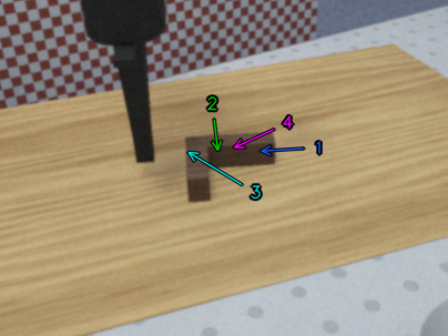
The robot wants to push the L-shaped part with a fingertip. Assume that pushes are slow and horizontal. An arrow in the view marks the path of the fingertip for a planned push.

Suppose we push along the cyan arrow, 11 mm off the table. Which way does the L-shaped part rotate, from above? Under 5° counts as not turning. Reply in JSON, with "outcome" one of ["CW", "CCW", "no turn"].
{"outcome": "CW"}
